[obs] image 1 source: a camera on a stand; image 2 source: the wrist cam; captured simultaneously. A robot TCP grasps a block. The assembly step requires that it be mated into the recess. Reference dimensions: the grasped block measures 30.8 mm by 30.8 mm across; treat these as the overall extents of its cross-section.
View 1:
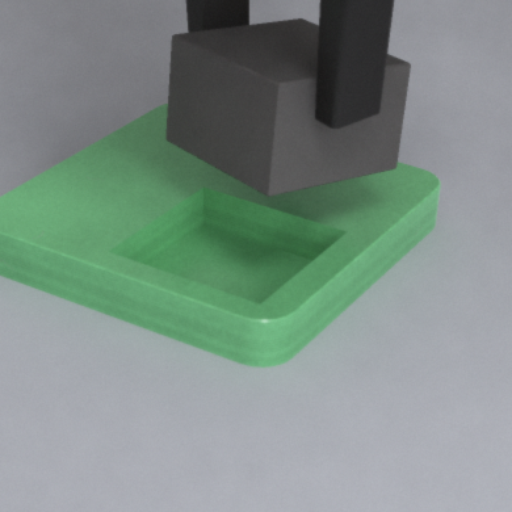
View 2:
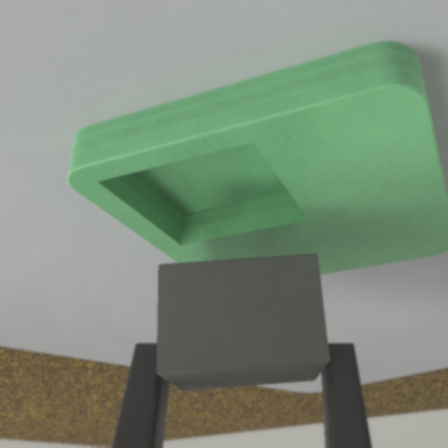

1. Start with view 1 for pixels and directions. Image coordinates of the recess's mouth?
[230, 241]
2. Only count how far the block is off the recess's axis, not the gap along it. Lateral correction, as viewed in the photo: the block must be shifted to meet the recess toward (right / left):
Left
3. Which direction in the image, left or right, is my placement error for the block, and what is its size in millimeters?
Right, 8.6 mm
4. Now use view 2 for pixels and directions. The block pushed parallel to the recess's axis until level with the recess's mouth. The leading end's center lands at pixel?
[241, 234]
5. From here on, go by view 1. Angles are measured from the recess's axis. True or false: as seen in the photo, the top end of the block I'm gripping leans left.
False
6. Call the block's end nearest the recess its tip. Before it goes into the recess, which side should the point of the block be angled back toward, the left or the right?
It should be angled back toward the right.
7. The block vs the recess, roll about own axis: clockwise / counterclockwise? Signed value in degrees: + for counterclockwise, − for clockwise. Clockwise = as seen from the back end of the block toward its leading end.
-21
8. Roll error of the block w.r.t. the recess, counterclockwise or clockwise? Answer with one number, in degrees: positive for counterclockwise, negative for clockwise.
-21
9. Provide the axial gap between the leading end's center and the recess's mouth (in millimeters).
11.1 mm
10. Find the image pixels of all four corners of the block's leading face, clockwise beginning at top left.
[165, 141], [291, 118], [396, 169], [268, 197]
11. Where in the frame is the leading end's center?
[280, 155]
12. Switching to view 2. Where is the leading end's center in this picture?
[241, 280]
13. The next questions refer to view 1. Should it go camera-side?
Yes.
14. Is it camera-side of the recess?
No.
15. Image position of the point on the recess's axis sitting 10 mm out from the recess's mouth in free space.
[231, 192]
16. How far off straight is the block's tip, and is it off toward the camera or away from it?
5°, toward the camera
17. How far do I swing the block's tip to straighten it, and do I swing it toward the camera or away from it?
5°, away from the camera
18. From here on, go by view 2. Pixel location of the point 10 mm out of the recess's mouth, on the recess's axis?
[209, 246]
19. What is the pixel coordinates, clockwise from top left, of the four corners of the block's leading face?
[158, 263], [317, 252], [307, 293], [181, 302]
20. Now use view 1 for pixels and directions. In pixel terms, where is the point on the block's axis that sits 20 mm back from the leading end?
[290, 50]
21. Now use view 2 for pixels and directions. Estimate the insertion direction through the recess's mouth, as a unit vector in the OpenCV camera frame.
[-0.03, -0.87, 0.50]
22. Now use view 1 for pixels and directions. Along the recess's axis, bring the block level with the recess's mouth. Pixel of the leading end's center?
[277, 208]
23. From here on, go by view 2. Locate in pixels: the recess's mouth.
[211, 202]
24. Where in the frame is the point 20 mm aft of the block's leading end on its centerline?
[246, 376]
